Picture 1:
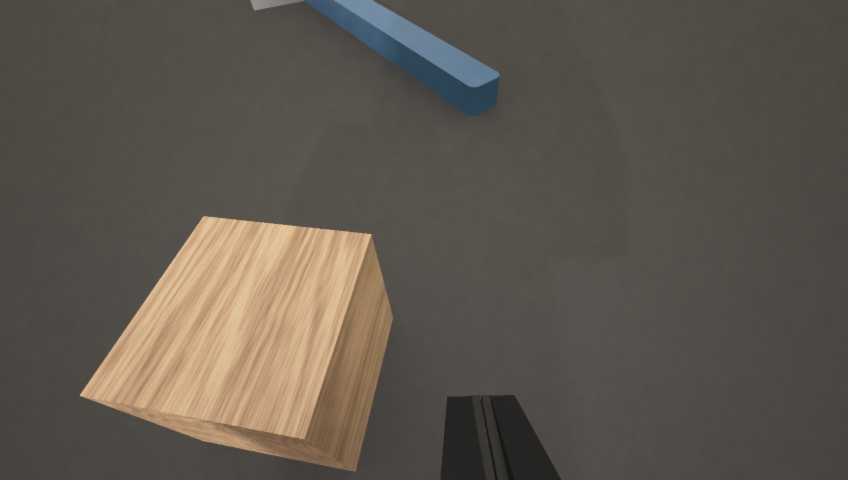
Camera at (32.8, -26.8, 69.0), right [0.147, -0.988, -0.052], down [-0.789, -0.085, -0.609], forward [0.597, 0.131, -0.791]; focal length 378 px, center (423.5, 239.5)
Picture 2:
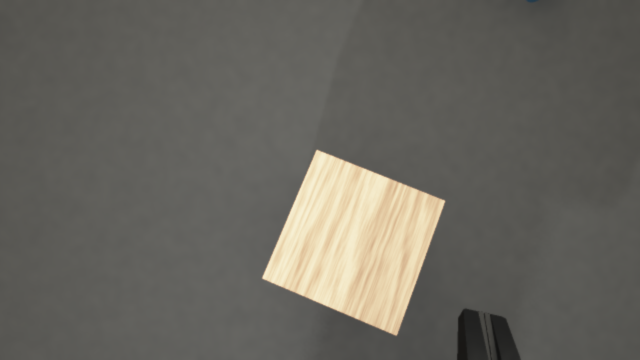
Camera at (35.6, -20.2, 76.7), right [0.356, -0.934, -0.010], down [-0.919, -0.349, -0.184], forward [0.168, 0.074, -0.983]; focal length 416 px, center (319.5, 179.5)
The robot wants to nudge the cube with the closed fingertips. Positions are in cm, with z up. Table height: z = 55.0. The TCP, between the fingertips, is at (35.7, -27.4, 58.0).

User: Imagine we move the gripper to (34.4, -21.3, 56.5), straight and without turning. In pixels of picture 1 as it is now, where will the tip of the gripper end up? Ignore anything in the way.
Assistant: (274, 432)

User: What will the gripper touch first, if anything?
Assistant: The cube

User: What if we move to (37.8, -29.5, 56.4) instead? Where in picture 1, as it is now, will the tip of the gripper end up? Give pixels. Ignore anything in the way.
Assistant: (543, 358)

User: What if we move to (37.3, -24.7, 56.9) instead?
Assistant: (398, 348)
